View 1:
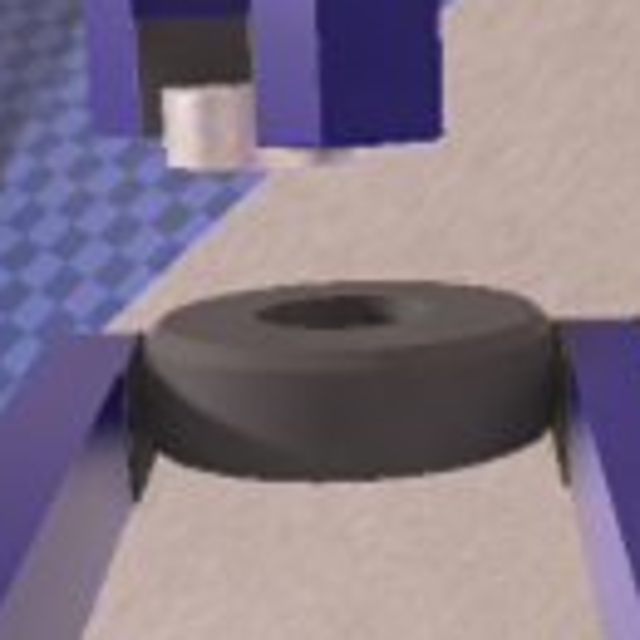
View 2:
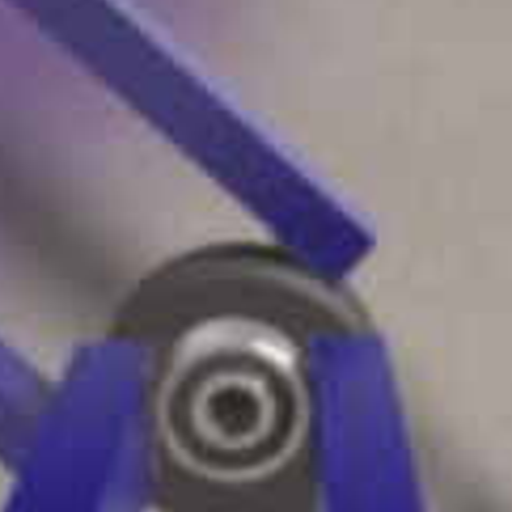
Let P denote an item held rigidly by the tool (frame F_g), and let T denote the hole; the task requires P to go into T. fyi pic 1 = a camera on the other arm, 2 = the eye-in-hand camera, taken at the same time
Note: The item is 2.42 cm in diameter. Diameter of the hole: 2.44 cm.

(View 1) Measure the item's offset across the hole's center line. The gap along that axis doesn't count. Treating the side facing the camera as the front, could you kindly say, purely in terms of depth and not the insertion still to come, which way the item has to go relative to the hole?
Toward the back

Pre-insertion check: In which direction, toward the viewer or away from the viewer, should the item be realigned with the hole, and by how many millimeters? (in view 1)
Away from the viewer, 8 mm

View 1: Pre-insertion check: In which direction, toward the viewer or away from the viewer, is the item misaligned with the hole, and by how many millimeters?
Toward the viewer, 8 mm

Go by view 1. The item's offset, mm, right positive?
-10 mm

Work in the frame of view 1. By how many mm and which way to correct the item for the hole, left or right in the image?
10 mm right
